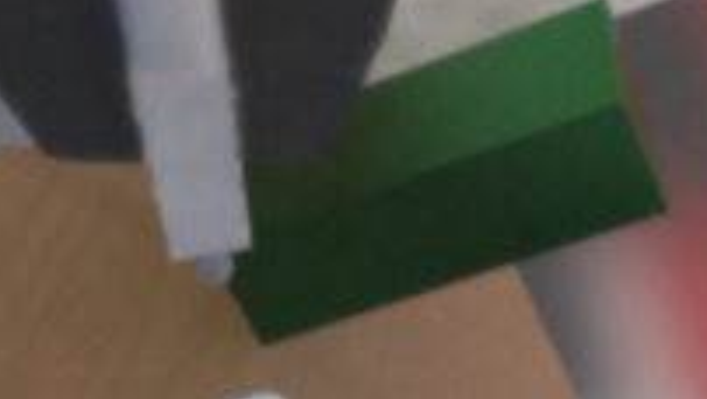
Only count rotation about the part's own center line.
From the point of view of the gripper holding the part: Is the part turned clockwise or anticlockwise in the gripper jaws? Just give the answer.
Anticlockwise

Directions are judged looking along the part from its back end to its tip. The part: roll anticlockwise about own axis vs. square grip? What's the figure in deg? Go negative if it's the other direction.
11

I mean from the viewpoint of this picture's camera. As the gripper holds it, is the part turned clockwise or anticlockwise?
Anticlockwise
